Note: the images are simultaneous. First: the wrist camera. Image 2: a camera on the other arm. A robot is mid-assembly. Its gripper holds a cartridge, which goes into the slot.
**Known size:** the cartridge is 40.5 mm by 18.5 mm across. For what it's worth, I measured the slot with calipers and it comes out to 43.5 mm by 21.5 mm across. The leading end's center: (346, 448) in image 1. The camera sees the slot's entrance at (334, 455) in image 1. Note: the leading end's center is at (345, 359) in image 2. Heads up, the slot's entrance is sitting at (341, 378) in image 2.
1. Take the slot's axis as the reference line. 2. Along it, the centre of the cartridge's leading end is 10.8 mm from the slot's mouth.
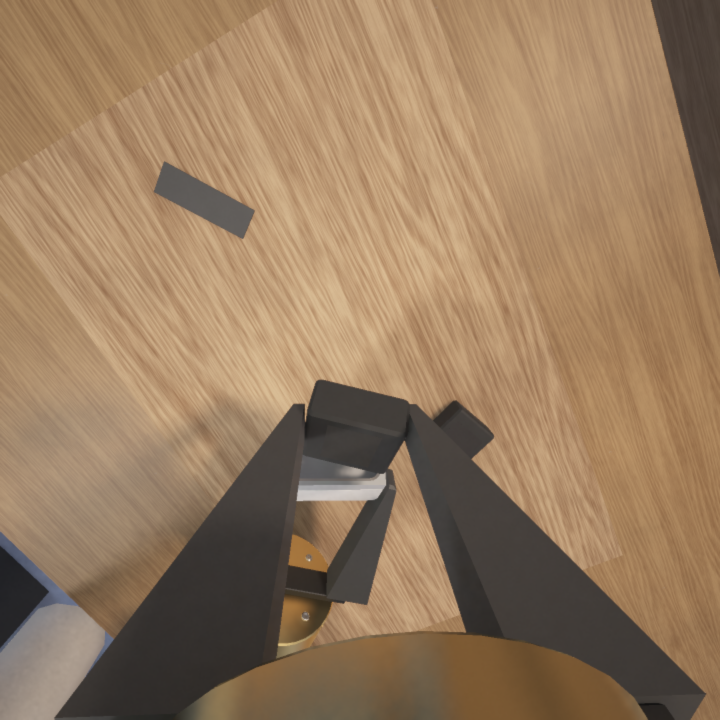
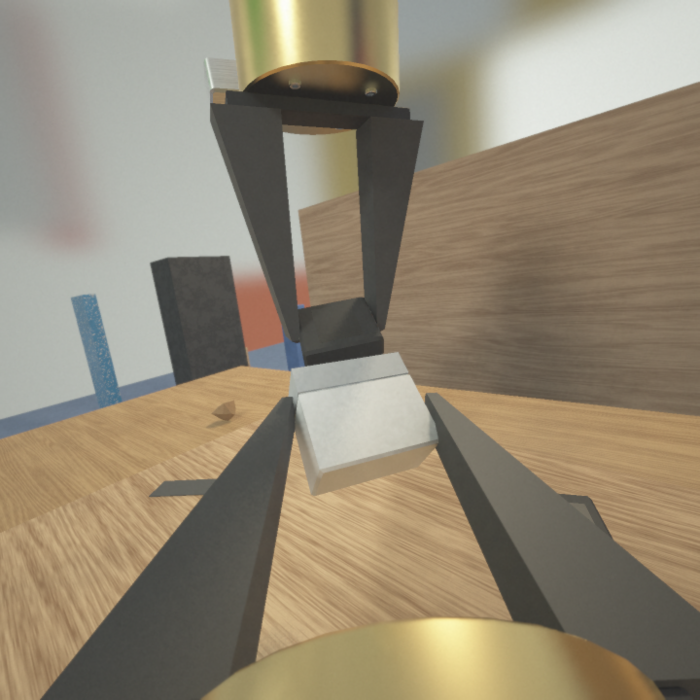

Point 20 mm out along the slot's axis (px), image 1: (334, 443)
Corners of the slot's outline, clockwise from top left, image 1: (292, 434), (376, 435), (378, 477), (289, 477)
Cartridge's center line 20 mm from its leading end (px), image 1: (353, 427)
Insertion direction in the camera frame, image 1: [-0.05, 0.51, 0.86]
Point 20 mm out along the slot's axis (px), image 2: (329, 346)
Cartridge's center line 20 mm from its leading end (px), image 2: (337, 333)
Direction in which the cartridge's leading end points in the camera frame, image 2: [0.21, 0.66, -0.72]
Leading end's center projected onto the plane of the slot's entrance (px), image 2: (352, 376)
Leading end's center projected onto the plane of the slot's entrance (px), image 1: (345, 454)

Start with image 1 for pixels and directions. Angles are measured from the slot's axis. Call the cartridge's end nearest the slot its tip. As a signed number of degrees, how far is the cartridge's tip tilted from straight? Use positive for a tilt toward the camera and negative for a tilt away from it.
+10°

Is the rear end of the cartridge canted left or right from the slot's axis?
Right

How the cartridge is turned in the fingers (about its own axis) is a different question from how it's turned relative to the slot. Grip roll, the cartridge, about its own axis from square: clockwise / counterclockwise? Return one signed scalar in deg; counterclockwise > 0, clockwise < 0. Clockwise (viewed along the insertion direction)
-11

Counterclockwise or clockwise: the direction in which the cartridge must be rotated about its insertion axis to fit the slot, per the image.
counterclockwise

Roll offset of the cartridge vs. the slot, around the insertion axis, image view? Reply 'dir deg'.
cw 12

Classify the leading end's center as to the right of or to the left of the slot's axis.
Right

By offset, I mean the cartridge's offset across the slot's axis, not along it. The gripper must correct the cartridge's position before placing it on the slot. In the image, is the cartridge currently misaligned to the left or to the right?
To the right

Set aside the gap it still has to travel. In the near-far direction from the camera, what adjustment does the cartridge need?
Move it nearer the camera.

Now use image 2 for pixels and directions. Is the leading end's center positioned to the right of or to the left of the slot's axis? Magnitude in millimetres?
4.9 mm right
